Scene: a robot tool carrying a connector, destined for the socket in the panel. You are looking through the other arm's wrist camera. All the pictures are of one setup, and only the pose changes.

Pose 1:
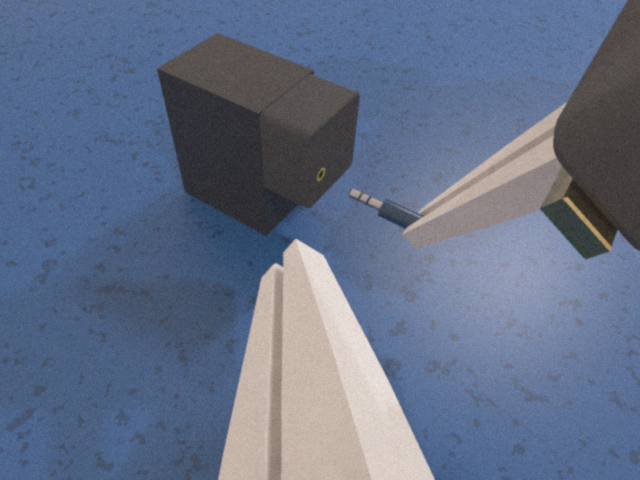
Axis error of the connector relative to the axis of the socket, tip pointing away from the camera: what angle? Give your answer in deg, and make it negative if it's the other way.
0
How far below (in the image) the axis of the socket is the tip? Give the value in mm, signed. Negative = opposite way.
1.4
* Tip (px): (350, 192)

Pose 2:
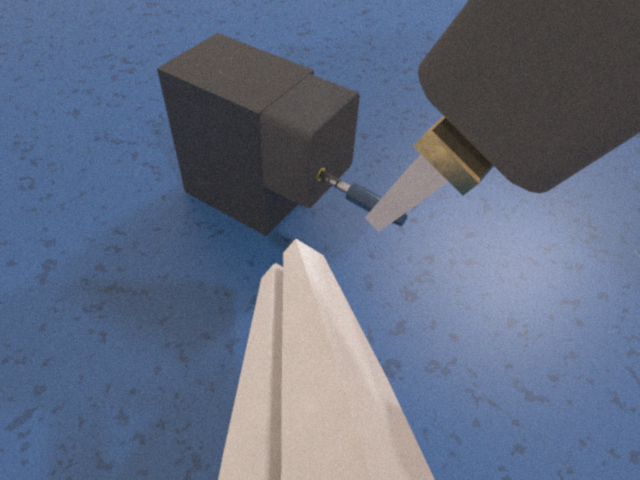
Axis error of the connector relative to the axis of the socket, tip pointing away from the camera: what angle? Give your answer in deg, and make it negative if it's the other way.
3
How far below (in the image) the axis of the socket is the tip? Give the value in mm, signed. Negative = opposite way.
0.0
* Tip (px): (321, 174)

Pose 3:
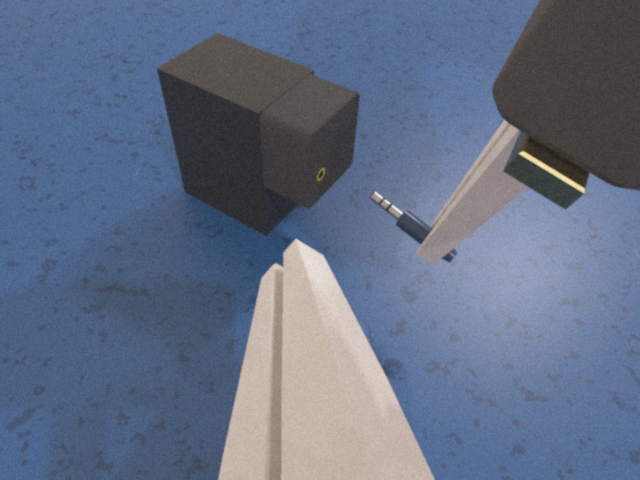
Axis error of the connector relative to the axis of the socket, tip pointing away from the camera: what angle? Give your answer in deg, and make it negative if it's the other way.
-3
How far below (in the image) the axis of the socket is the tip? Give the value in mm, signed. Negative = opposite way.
-1.3
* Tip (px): (372, 194)

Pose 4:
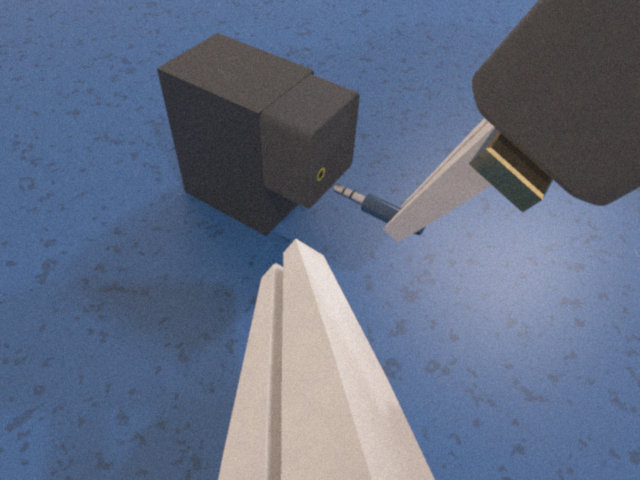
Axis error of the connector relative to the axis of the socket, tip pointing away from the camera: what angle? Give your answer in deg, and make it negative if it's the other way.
2
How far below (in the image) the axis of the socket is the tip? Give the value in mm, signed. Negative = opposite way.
2.1
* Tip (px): (334, 186)

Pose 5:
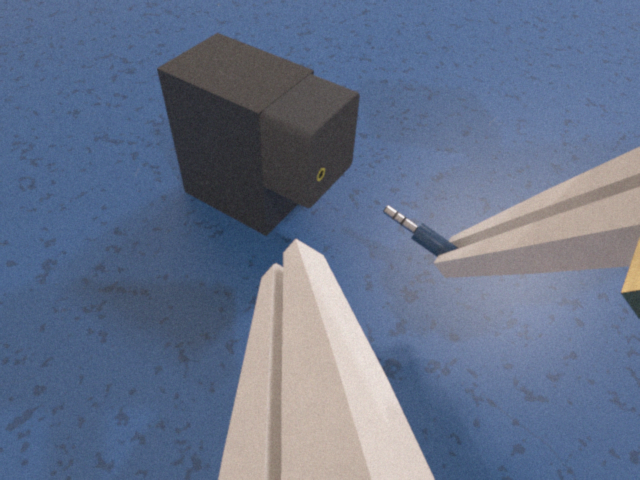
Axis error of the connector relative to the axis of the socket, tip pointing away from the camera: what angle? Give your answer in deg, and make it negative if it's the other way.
-9
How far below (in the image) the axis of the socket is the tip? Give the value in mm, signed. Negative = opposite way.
1.3
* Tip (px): (385, 208)

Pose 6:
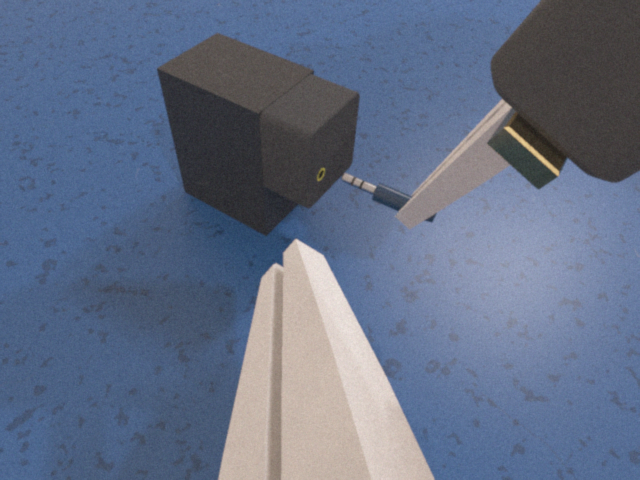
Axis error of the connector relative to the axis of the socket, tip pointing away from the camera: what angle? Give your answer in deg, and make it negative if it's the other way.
-7
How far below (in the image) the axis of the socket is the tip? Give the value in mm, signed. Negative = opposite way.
-2.7
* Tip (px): (342, 176)

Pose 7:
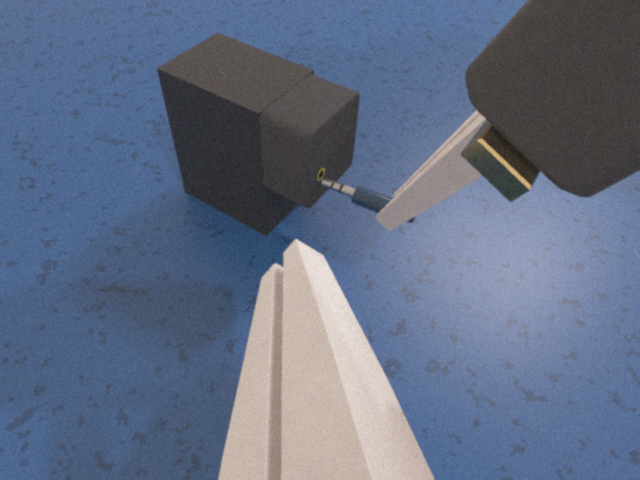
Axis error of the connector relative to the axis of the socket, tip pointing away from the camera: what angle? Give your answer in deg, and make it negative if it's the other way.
-4
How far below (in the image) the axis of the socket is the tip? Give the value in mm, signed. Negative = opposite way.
2.0
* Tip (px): (322, 180)

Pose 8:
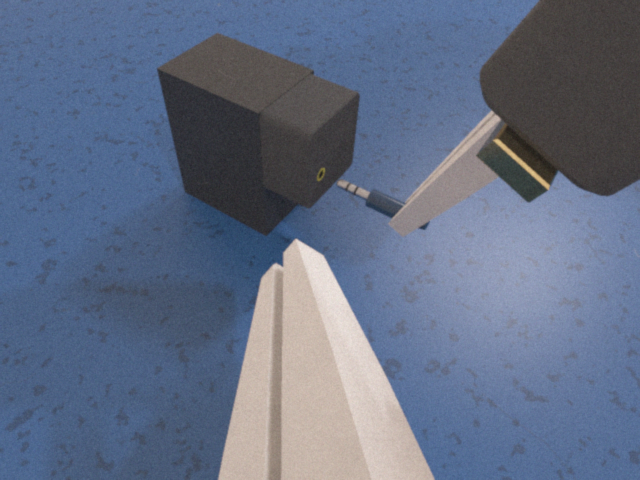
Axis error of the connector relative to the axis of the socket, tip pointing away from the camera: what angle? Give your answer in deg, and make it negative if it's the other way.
0
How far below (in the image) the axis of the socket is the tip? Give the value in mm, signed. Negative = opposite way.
0.0
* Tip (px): (338, 182)
